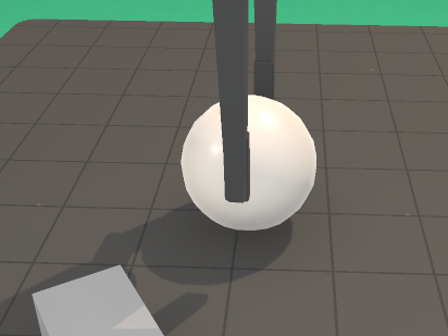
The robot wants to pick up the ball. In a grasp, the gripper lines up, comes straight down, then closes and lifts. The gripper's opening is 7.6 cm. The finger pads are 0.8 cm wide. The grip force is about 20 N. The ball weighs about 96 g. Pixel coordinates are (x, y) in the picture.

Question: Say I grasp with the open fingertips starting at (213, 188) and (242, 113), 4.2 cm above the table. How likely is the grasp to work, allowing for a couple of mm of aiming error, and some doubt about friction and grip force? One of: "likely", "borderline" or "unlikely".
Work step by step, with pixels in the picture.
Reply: Way in: clear.
The fingers overlap it by 2.4 cm from their tips.
Width at the pads: 6.3 cm
Once gripped, the pads press on it about 15° from head-on.
Weight: about 96 g
Center of mass: (249, 163), 1.0 cm horizontally from the middle of where it's gripped
The pads can hold that.
Answer: likely
